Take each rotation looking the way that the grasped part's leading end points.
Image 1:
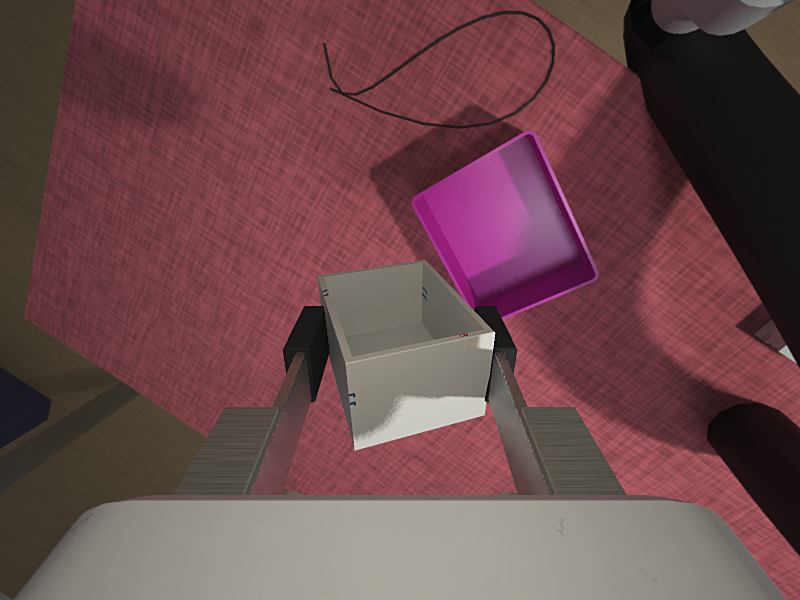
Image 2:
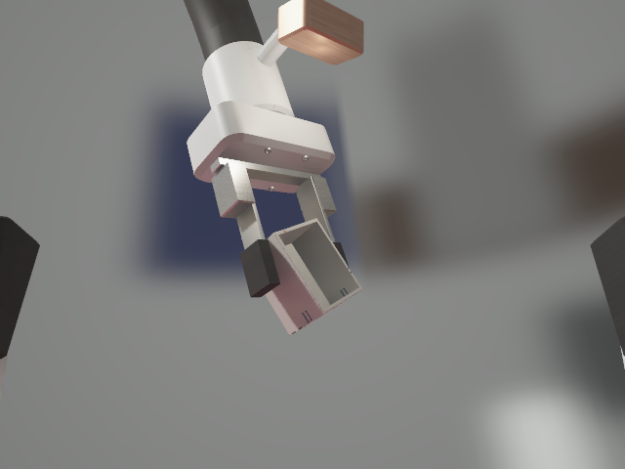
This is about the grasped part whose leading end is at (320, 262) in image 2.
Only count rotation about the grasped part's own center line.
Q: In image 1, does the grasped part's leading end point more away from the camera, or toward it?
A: Toward
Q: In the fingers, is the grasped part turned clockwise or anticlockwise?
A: Clockwise
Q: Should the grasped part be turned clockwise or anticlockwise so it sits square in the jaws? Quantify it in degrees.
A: 18.1° anticlockwise
